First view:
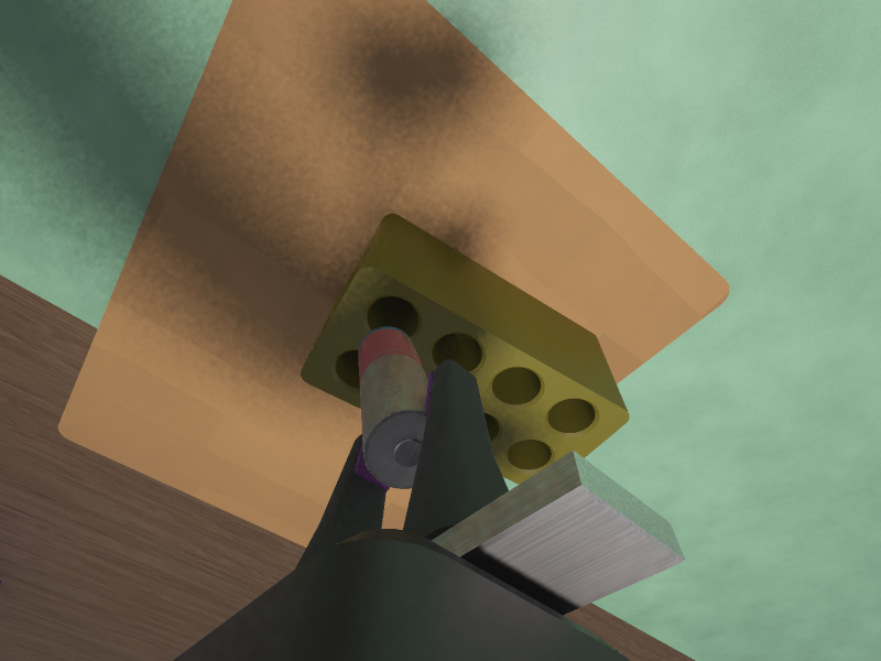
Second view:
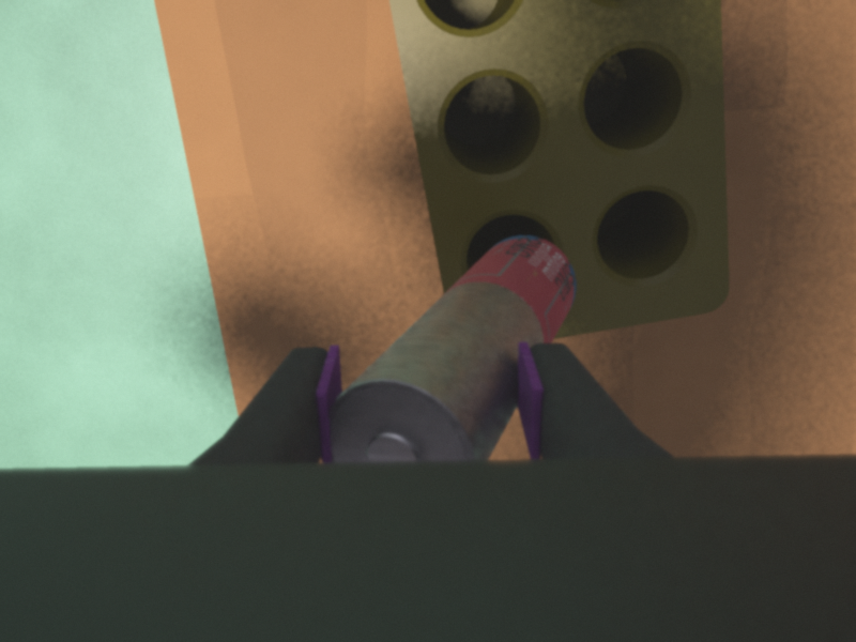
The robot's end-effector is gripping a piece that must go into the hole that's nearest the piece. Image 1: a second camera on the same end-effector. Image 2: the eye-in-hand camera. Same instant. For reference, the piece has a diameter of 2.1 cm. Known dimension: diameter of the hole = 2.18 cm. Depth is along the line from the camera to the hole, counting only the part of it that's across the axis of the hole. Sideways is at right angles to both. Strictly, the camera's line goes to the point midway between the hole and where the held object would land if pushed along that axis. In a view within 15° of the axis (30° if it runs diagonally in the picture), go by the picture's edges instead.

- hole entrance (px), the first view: [392, 321]
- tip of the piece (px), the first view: [386, 353]
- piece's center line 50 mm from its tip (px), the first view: [400, 412]
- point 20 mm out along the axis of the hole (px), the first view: [384, 349]
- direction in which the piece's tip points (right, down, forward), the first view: [-0.19, -0.28, 0.94]
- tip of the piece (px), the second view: [526, 282]
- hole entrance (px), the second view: [512, 260]
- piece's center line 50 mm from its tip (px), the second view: [448, 386]
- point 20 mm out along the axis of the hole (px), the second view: [523, 288]
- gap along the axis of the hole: 20.3 mm
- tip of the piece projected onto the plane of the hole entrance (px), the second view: [515, 255]
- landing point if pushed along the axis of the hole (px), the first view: [394, 324]
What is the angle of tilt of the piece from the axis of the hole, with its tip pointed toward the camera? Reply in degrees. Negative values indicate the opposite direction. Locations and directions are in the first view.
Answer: -19
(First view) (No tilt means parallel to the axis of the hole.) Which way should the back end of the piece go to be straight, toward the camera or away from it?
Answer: Away from the camera, by 19°.
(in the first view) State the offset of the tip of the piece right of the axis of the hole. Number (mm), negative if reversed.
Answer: 0.9
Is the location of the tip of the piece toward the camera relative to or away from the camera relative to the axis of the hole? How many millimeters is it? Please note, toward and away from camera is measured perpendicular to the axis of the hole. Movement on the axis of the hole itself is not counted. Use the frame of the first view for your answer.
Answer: away, 1.2 mm
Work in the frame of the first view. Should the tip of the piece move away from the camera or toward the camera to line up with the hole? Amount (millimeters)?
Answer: toward, 1.2 mm
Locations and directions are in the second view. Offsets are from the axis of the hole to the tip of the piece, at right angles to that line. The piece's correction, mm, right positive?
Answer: -1.2 mm
